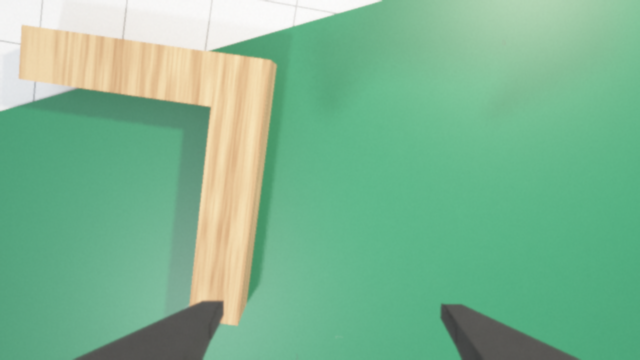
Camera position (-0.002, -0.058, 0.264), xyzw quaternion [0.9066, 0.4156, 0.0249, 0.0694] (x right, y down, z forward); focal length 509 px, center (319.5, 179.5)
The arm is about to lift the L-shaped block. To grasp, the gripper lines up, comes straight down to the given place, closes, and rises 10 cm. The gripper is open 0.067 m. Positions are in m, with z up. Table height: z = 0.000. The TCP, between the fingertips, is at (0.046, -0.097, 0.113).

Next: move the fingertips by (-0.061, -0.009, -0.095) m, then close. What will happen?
It's held firmly, and lifts cleanly.

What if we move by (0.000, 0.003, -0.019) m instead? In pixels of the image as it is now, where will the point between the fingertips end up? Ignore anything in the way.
(338, 280)

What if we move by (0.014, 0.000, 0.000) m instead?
(360, 340)

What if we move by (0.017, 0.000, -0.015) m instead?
(363, 327)
